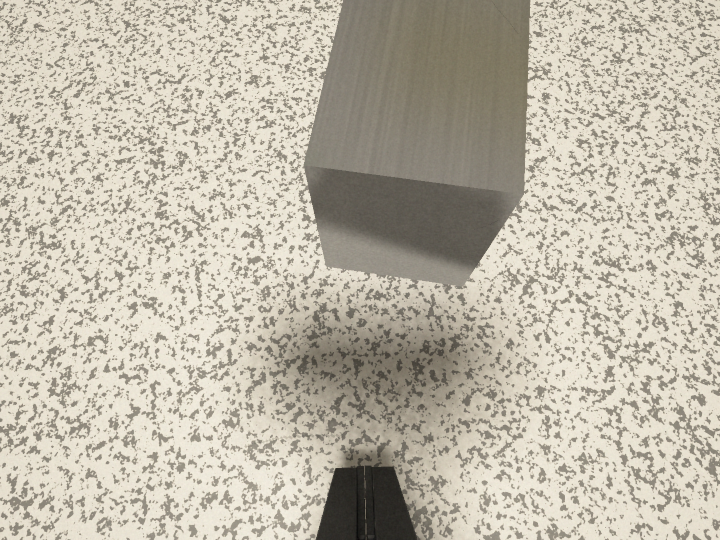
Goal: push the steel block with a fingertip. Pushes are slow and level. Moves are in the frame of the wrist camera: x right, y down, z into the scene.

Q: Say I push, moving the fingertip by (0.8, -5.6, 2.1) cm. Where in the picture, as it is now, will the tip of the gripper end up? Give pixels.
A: (395, 221)

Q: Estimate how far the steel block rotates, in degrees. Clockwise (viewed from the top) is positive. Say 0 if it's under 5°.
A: 0
